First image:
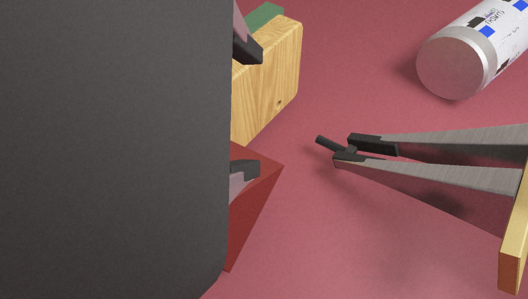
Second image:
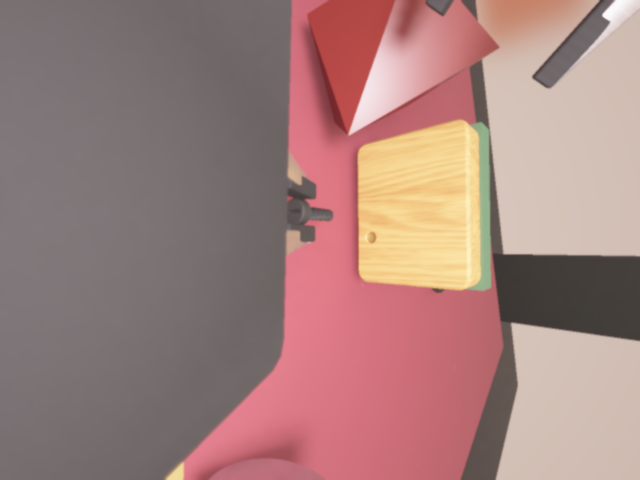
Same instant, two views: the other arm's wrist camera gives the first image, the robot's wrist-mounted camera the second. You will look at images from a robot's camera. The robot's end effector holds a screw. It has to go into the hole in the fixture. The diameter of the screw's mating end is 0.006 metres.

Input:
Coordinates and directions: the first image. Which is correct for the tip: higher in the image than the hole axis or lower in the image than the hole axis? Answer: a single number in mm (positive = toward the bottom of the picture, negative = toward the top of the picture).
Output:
7.6

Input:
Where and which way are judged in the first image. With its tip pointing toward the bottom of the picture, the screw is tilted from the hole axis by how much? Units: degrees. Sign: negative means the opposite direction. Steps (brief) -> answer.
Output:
Tip at (317, 138)
10 mm back along its center line: (331, 145)
If it were straight, that would be at (330, 145)
The difference has a component of 0.8 px toward the top of the picture
At about 1.59 px/mm, that's 0.8 / 1.59 = 0.5 mm
Its rear end leans asin(0.5 / 10) = 3° that way, so its tip points toward the bottom of the picture
Final answer: 3

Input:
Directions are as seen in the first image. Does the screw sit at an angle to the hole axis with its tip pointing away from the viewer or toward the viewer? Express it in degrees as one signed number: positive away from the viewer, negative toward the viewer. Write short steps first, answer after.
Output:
If it were straight, the screw would be seen about 75° from end-on
It's seen about 72° from end-on
Its rear end leans 75 - 72 = 3° toward the viewer, so its tip points away from the viewer
Final answer: 3

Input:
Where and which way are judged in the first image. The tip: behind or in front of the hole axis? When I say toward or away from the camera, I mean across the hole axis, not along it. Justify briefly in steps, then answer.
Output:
The first image: tip at (317, 138), hole at (278, 105)
The second image: tip at (329, 215), hole at (370, 237)
Let g be the gap along the axis, d the offset away from the first image's camera, and s the offset downward in the first image
s ≈ 7.6 mm
In the first image it looks 32.0 mm out along the axis: 0.92 g + 0.4 d - 0.01 s = 32.0
In the second image it looks -10.3 mm across the axis (down is positive): 0.64 d - 0.77 s = -10.3
Solving: g = 37.9 mm, d = -7.0 mm
Final answer: In front

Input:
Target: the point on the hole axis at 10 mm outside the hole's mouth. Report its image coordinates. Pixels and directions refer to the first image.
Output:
(290, 111)

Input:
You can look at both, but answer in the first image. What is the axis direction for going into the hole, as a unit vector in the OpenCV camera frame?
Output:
[-0.80, -0.47, 0.38]

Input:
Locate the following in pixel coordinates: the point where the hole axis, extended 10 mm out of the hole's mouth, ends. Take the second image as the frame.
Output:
(360, 237)

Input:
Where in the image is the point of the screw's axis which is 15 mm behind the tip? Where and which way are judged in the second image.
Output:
(309, 213)

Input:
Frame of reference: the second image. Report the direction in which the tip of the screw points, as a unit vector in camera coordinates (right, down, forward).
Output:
[0.61, 0.00, 0.79]

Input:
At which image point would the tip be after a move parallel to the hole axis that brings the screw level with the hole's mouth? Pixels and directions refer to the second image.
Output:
(371, 219)

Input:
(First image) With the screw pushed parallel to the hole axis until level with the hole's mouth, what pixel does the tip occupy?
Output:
(269, 112)
